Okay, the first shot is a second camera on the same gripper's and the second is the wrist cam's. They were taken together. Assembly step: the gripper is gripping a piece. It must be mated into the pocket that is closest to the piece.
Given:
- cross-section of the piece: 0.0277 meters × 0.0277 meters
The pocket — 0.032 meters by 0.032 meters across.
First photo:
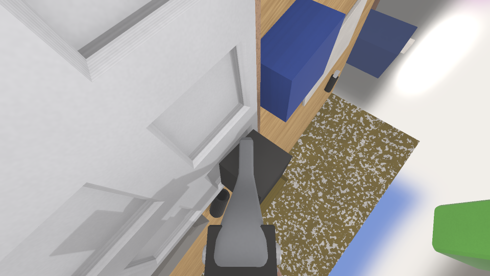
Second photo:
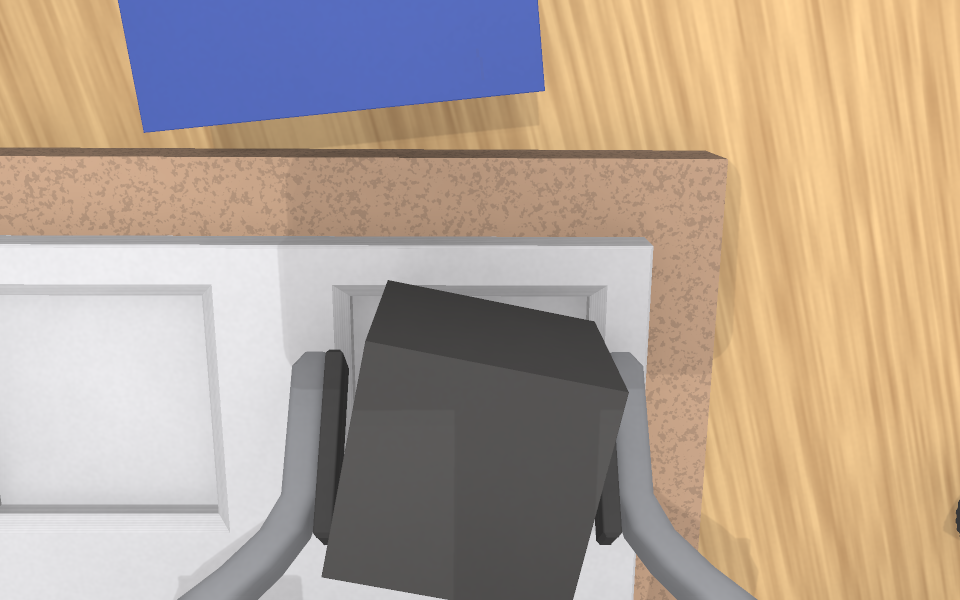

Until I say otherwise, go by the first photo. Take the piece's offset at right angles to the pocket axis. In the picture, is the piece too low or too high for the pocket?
It's too high in the picture.
